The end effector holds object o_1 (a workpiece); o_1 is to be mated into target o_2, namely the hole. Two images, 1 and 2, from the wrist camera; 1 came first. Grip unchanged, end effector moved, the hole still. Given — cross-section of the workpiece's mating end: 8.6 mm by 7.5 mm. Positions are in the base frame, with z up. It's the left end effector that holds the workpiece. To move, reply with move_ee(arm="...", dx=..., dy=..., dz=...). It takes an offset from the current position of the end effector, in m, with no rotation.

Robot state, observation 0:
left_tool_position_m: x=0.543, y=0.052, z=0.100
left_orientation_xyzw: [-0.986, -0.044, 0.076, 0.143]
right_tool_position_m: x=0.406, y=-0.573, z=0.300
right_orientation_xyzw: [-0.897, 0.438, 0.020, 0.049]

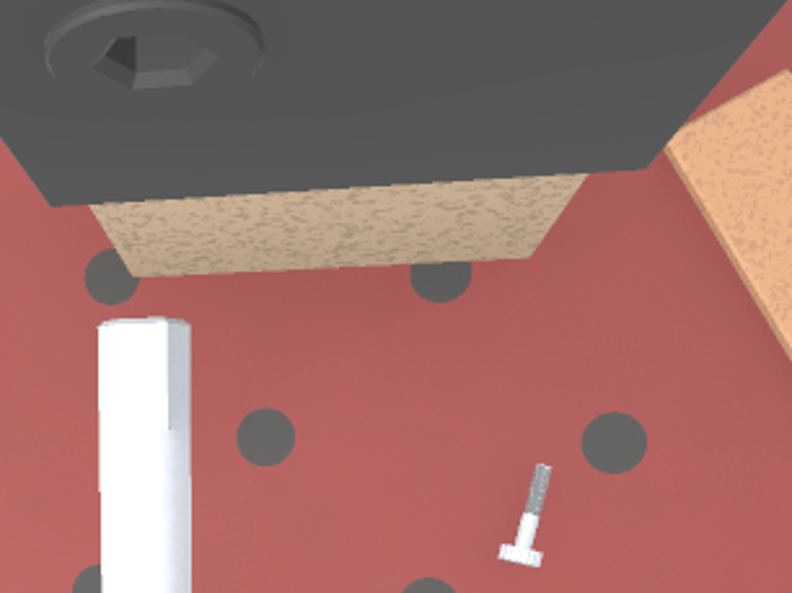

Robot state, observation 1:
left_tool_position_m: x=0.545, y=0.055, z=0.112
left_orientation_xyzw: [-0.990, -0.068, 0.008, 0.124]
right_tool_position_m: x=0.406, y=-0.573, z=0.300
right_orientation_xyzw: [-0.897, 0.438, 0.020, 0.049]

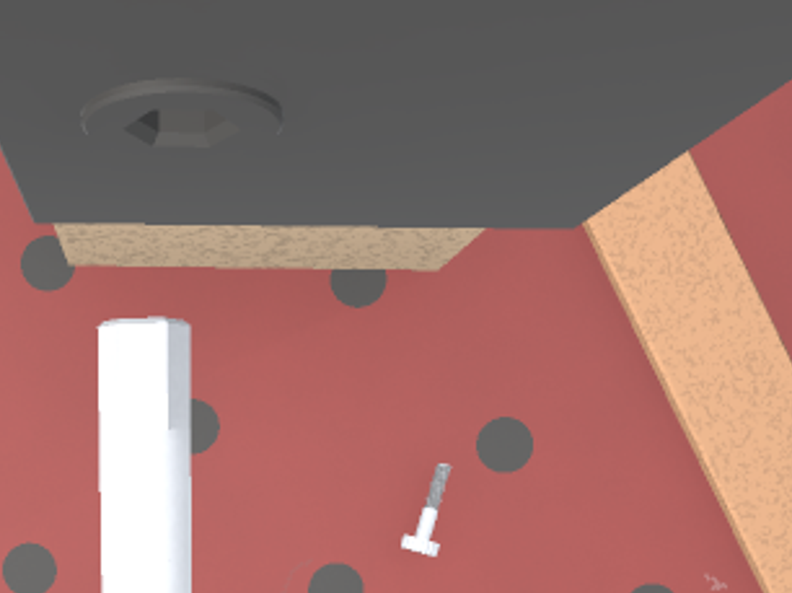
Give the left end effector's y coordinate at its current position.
0.055 m
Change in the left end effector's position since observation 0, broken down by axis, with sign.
x=0.002, y=0.003, z=0.012
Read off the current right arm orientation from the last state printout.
[-0.897, 0.438, 0.020, 0.049]
